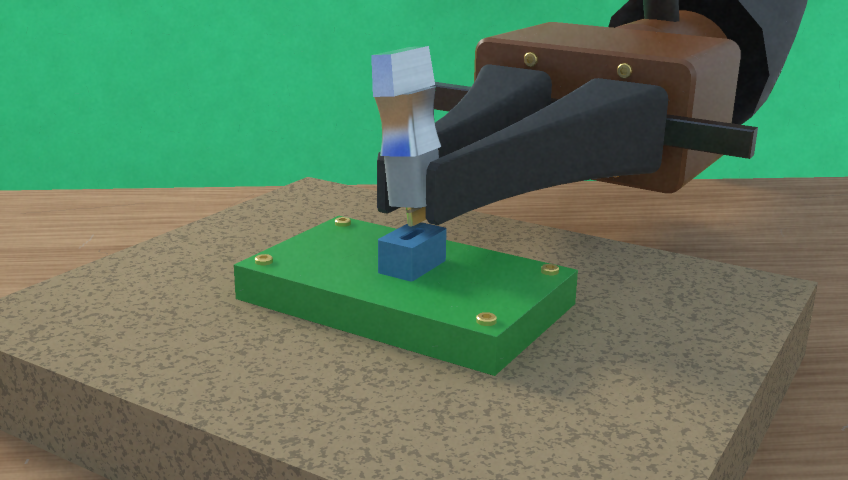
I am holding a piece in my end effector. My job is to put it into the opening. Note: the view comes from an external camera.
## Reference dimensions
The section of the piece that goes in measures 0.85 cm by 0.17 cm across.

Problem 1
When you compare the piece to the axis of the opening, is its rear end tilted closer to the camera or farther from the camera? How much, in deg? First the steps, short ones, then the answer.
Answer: If it were straight, the piece would be seen about 70° from end-on
It's seen about 75° from end-on
Its rear end leans 75 - 70 = 5° farther from the camera, so its lower end points closer to the camera
Final answer: Farther, 5°
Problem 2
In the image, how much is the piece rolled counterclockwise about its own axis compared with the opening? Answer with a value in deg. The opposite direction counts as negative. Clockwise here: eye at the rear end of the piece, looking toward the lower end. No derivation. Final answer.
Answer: -1
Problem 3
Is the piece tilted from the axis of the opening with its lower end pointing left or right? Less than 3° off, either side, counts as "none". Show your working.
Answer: Lower end at [418, 222]
30 mm back along its center line: [406, 107]
If it were straight, that would be at [420, 108]
The difference has a component of 13.6 px left
At about 4.0 px/mm, that's 13.6 / 4.0 = 3.4 mm
Its rear end leans asin(3.4 / 30) = 7° that way, so its lower end points right
Final answer: Right
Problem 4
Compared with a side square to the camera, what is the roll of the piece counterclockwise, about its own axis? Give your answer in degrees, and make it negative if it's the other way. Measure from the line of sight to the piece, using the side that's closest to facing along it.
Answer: -34
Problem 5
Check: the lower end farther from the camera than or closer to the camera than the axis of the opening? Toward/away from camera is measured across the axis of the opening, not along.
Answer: Farther
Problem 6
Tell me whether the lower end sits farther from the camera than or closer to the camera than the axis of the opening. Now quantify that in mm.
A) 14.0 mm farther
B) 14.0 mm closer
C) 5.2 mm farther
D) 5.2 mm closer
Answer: C
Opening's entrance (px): [412, 233]
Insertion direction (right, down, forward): [-0.02, 0.93, 0.36]
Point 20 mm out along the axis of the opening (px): [413, 158]
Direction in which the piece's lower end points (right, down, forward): [0.10, 0.96, 0.28]
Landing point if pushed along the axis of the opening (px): [418, 226]
